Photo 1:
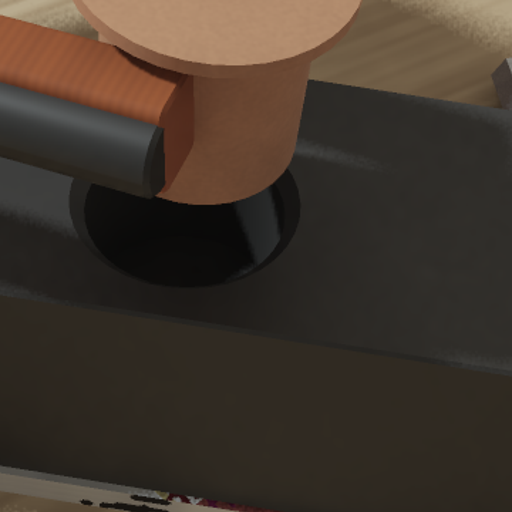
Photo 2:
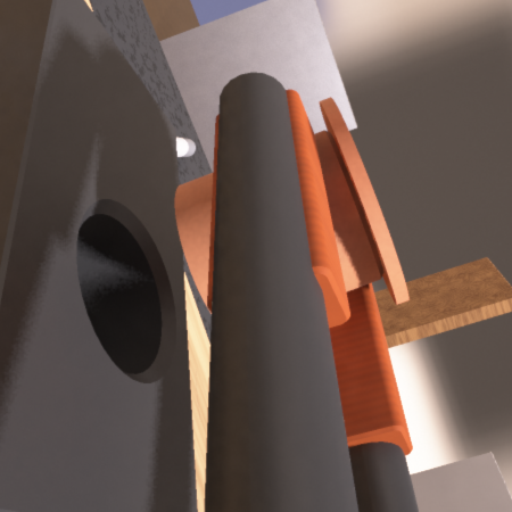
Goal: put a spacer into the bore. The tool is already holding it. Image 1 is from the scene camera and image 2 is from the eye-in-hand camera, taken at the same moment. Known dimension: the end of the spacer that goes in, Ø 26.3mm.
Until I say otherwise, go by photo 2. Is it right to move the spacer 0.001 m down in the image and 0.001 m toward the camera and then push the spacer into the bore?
No. Tilt the spacer's rear end 2° down in the image and 3° toward the camera, pivoting on its leading end. Then make that move, and push it straight in.
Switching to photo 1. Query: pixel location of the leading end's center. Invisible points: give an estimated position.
[196, 128]
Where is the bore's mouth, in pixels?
[185, 201]
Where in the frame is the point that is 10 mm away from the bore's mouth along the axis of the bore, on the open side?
[186, 148]
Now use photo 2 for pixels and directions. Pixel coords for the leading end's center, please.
[209, 257]
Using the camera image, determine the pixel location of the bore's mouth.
[133, 287]
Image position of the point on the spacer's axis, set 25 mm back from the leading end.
[348, 205]
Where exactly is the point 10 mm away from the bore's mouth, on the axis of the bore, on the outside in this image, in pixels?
[187, 269]
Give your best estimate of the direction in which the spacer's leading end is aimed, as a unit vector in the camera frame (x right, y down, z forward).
[-0.93, 0.35, 0.05]
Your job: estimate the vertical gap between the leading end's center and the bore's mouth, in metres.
0.014 m
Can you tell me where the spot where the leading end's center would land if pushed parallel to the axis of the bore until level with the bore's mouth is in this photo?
[134, 282]
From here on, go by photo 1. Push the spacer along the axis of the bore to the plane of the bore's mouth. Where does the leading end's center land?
[193, 203]
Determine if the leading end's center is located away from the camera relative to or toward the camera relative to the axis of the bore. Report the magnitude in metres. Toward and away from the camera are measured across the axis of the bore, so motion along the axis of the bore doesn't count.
0.000 m
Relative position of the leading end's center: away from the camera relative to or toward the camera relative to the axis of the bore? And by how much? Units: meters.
0.000 m
